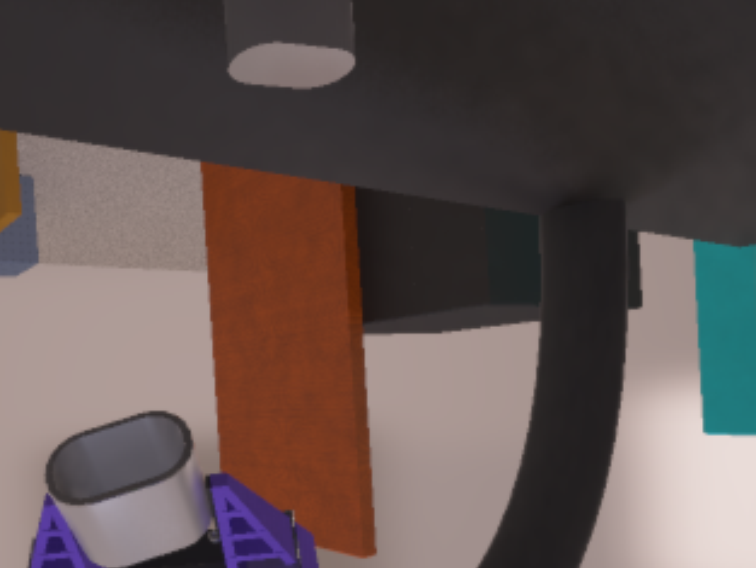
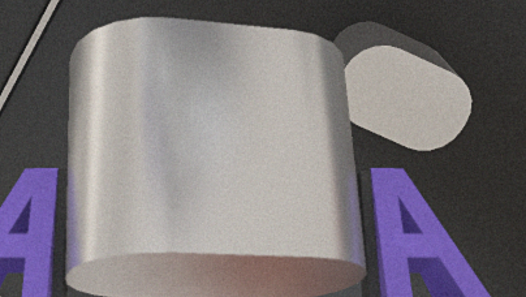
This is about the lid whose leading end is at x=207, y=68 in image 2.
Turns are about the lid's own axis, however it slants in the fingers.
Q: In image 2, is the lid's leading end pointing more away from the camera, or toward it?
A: Away

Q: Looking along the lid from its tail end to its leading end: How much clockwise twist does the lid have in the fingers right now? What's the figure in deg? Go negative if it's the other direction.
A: 12.7

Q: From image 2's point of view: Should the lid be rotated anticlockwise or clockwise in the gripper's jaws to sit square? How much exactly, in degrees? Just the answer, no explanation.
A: 12.7° anticlockwise

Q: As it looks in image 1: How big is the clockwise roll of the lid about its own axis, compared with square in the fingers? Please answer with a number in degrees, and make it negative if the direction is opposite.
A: -12.7

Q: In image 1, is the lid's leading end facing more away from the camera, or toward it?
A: Toward
